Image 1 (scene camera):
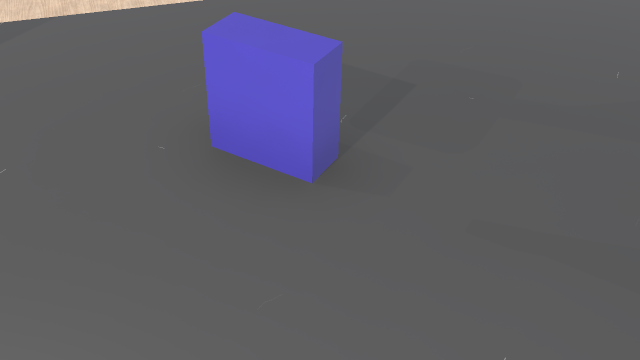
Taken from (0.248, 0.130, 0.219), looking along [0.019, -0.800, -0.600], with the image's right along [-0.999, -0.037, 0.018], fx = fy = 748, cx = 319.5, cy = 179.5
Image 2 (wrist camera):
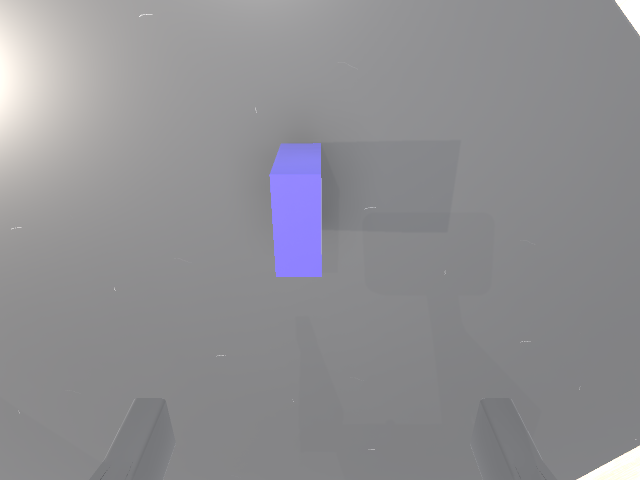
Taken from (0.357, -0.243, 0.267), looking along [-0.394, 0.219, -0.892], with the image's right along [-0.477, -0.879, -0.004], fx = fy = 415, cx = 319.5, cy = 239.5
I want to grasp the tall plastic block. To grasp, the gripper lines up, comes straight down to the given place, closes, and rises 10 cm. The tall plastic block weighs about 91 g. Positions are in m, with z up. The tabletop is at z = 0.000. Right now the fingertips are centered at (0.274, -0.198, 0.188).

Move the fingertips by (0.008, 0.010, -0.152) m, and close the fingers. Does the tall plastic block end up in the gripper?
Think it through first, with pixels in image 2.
Open fingertips: (231, 203) and (369, 203)
Their height above the table: 0.036 m
Way in: clear.
The fingers overlap it by 0.029 m from their tips.
Width at the pads: 0.025 m
Once gripped, the pads press on it head-on.
Weight: about 91 g
Center of mass: (299, 206), 0.003 m horizontally from the middle of where it's gripped
The pads can hold that.
Answer: Yes.

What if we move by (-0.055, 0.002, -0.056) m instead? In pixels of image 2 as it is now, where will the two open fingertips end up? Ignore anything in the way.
(285, 391) and (469, 391)

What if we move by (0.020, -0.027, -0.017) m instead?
(225, 291) and (524, 291)

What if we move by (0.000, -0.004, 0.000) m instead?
(183, 416) and (487, 416)
